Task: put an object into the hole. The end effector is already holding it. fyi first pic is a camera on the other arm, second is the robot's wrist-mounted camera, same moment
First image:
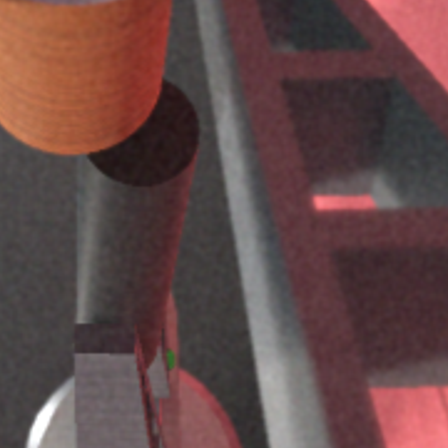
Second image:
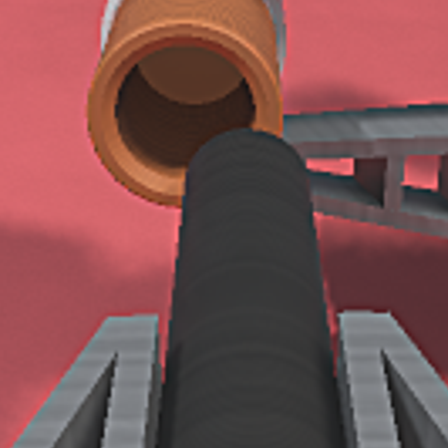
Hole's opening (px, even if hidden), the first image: (71, 69)
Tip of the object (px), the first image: (139, 127)
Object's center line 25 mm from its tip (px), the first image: (130, 212)
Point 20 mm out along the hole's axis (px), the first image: (71, 143)
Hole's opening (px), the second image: (185, 118)
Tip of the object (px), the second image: (246, 188)
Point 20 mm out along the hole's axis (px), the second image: (177, 179)
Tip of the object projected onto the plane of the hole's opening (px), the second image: (246, 185)
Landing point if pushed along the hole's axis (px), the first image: (139, 123)

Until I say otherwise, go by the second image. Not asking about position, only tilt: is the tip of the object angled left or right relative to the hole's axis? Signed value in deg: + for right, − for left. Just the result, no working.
0

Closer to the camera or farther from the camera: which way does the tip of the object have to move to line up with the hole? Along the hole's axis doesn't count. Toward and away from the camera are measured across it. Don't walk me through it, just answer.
Closer

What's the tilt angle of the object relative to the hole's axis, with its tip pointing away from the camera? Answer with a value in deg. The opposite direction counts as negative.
0

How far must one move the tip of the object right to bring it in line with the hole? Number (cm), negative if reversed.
-0.8

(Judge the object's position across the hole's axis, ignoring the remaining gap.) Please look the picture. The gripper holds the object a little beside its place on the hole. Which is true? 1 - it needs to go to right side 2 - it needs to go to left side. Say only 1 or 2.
2

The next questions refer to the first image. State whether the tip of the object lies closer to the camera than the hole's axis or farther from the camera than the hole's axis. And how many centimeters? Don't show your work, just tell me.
0.7 cm closer
